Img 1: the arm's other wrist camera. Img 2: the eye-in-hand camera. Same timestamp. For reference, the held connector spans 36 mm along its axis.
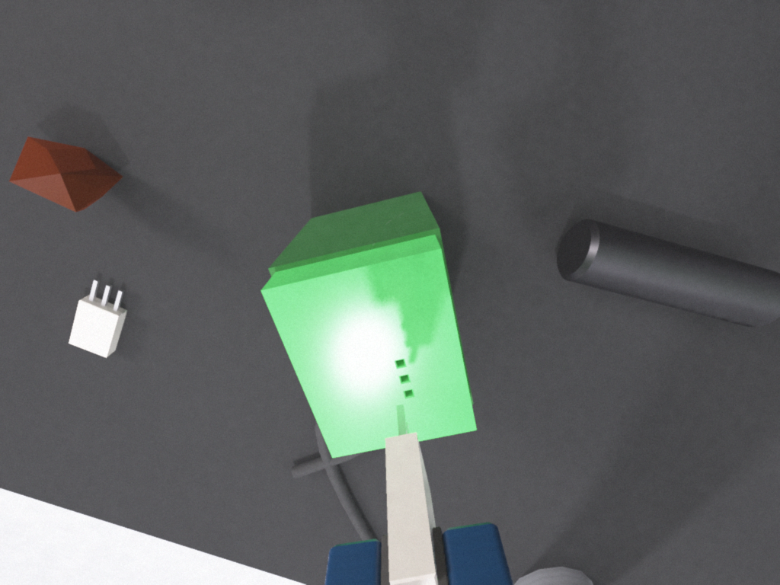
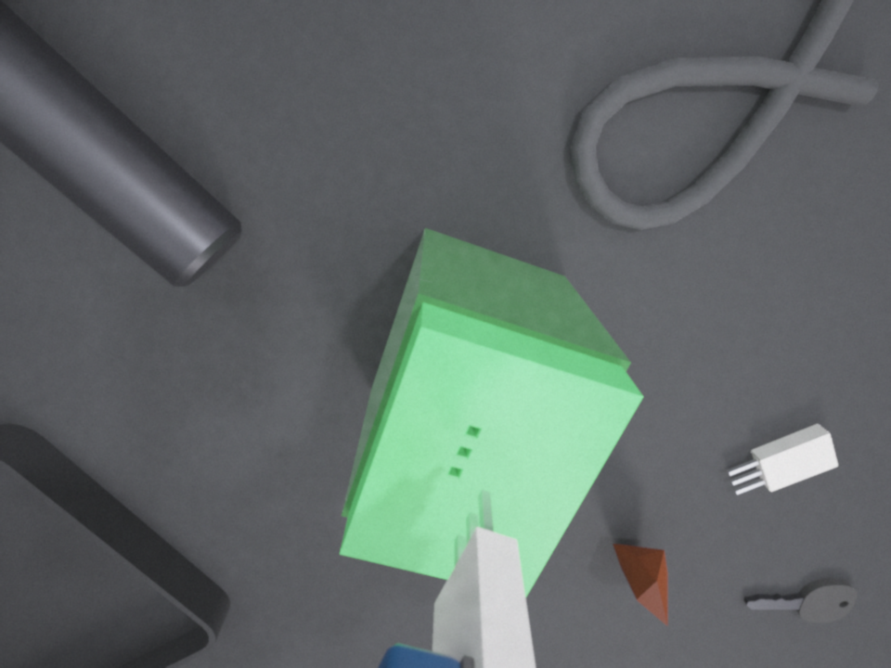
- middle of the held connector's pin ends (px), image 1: (404, 424)
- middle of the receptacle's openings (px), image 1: (404, 379)
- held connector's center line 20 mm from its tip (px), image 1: (412, 507)
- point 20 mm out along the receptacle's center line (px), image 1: (408, 436)
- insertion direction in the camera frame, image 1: [-0.02, -0.41, 0.91]
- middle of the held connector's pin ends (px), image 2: (471, 516)
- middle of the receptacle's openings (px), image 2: (463, 452)
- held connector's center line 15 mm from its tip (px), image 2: (475, 596)
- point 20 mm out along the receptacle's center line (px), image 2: (469, 531)
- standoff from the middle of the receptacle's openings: 16.5 mm
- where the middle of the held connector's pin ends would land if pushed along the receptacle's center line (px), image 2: (466, 454)
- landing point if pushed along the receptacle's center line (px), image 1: (402, 379)
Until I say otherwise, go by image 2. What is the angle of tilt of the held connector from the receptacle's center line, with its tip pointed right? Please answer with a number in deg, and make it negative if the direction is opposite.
2
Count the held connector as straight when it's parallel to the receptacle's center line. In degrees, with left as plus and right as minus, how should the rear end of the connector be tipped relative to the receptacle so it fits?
-2°
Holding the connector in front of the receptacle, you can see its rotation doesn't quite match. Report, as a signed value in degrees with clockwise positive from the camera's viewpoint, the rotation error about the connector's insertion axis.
+2 degrees
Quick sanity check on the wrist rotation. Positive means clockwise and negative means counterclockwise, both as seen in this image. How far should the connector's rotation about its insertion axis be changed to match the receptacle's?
-2°
